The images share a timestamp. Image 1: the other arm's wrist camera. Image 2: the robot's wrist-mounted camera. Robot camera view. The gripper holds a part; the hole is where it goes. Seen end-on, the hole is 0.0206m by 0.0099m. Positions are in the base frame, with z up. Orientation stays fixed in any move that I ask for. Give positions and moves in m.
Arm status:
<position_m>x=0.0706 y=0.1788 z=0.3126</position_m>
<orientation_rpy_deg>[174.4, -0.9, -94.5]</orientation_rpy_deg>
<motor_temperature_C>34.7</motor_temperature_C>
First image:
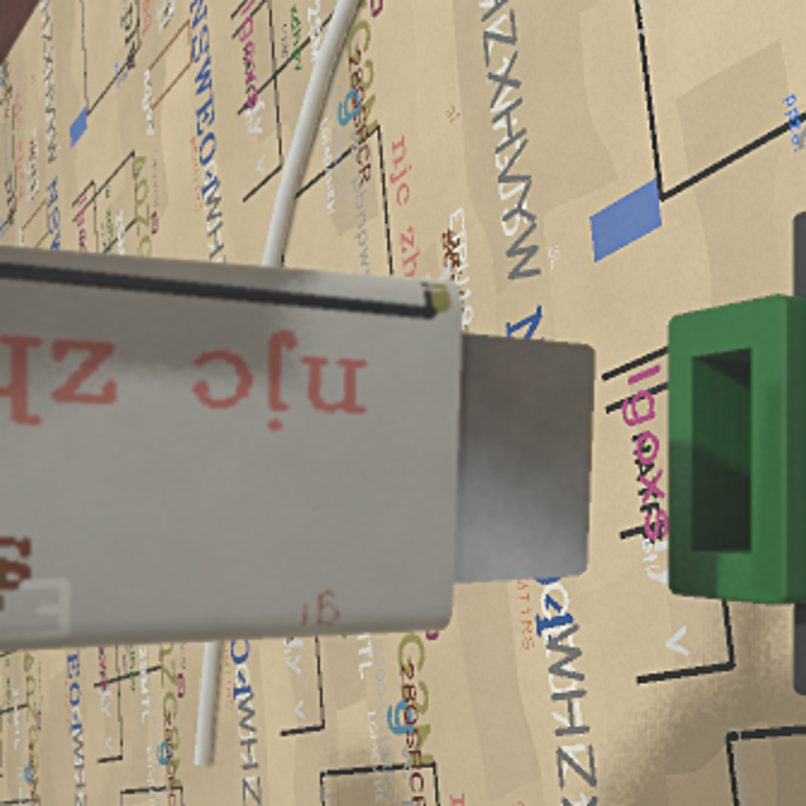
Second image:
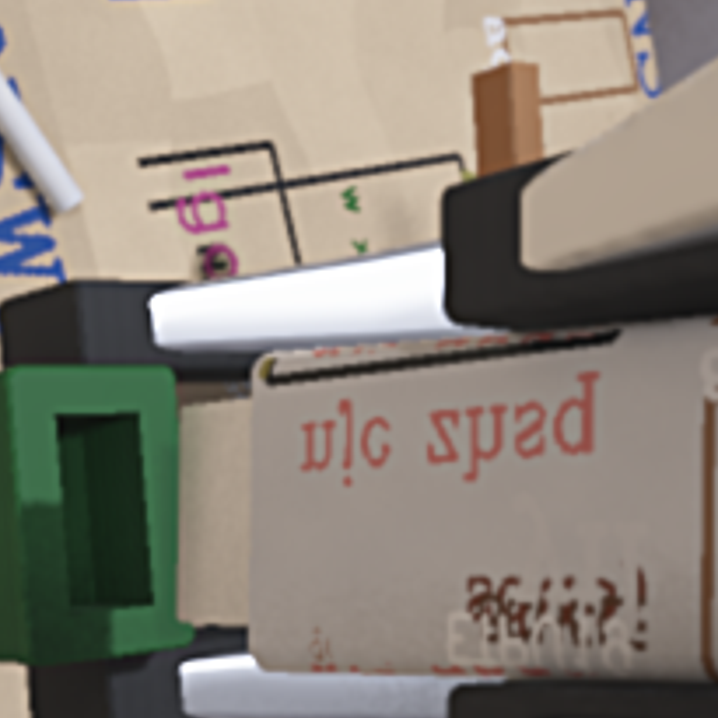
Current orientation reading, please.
[174.4, -0.9, -94.5]
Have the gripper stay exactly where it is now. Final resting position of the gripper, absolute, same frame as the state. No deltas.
x=0.0706 y=0.1788 z=0.3126
